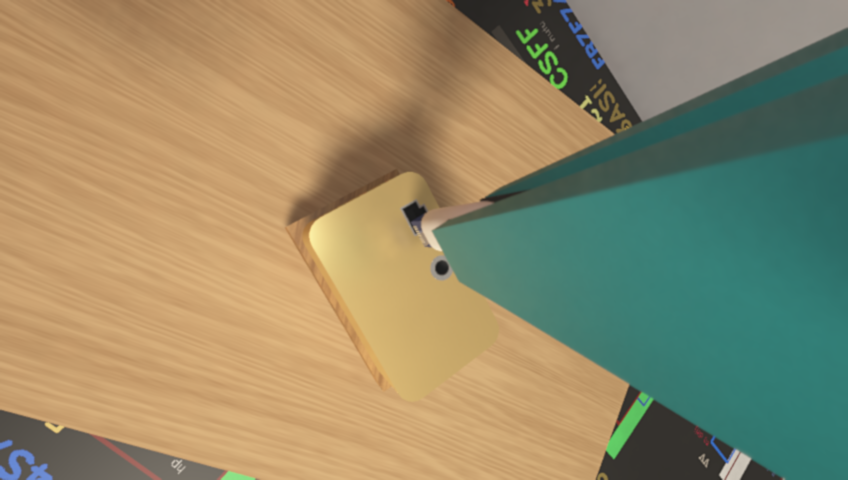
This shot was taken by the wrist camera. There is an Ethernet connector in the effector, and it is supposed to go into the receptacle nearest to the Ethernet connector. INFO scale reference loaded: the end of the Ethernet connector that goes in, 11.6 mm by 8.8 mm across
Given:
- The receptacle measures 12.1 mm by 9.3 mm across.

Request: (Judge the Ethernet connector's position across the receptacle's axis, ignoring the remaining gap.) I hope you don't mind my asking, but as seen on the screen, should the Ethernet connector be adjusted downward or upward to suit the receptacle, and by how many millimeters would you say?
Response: Upward, 5.6 mm
